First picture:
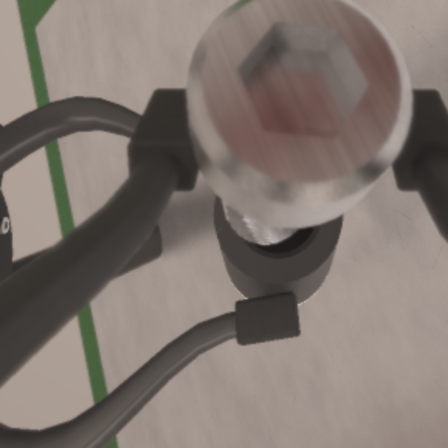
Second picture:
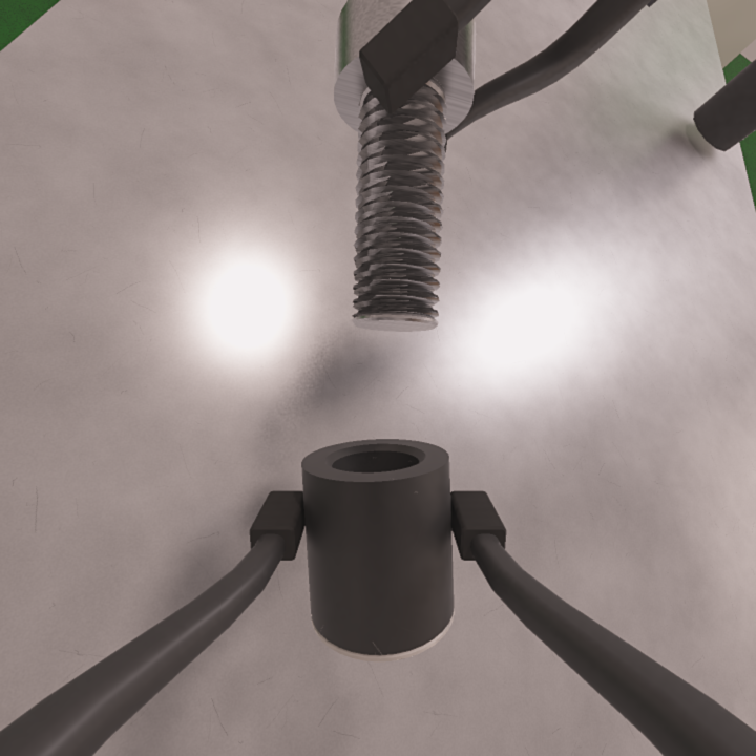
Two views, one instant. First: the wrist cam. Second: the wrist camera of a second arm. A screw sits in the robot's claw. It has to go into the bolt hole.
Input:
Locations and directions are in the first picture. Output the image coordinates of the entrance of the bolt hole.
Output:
(278, 208)
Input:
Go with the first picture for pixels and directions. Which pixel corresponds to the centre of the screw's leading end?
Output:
(265, 196)
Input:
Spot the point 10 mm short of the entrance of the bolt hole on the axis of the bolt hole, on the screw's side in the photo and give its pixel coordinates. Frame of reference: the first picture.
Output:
(278, 196)
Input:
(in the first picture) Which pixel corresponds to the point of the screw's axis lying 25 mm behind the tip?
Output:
(276, 164)
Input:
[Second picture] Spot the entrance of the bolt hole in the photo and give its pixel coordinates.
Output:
(375, 456)
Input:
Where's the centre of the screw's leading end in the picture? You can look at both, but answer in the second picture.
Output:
(394, 326)
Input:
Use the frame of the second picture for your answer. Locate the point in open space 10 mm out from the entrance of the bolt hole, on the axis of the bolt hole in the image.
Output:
(373, 415)
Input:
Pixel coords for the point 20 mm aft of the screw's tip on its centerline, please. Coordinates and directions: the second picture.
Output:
(398, 237)
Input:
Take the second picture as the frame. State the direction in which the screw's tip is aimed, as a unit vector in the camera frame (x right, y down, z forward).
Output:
[-0.04, 1.00, 0.00]
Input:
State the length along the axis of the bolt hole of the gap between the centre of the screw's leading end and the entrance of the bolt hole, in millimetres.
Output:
31
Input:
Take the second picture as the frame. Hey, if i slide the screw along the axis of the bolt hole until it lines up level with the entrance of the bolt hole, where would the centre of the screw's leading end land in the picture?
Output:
(400, 459)
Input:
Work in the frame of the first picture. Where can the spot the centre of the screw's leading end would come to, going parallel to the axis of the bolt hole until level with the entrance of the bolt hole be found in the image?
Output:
(267, 233)
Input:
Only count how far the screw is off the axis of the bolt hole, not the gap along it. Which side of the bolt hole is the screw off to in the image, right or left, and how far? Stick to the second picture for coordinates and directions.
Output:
Right, 6 mm
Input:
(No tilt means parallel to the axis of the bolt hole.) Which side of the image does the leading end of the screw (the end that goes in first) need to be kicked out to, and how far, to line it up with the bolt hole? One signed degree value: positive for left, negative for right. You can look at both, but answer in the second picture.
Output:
-5°
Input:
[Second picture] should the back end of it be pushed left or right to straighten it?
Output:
left
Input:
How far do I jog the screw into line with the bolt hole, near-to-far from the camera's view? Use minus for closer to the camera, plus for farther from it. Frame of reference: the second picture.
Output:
+3 mm
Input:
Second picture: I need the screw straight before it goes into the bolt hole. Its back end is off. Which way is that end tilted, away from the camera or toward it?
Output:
Away from the camera.
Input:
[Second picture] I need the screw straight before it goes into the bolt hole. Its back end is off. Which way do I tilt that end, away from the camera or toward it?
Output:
Toward the camera.
